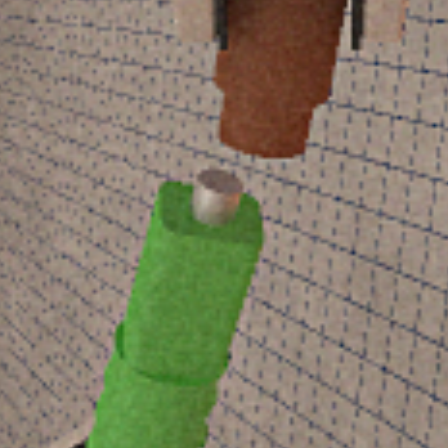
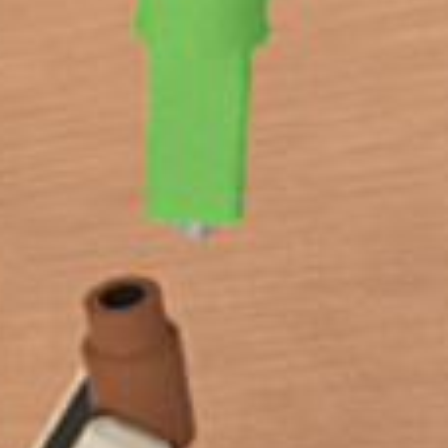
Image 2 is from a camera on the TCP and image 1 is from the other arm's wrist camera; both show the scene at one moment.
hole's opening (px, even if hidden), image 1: (261, 140)
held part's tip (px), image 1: (220, 181)
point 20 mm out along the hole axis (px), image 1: (236, 289)
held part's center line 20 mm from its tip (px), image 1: (185, 302)
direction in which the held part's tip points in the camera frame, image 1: [0.27, -0.69, -0.67]
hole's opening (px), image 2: (122, 296)
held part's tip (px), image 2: (193, 226)
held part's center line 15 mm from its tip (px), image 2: (197, 122)
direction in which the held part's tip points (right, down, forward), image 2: [-0.03, 0.81, 0.59]
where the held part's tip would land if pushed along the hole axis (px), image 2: (204, 296)
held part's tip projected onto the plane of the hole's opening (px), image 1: (233, 105)
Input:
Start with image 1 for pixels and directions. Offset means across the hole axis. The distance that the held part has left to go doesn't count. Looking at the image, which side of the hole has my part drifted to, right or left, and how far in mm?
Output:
Left, 4.1 mm
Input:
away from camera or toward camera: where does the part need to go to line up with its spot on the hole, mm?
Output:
toward camera, 10.4 mm
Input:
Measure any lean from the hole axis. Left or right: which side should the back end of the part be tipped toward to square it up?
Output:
Right
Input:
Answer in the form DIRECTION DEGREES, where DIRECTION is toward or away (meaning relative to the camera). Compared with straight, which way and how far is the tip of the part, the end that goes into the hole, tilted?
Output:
toward 9
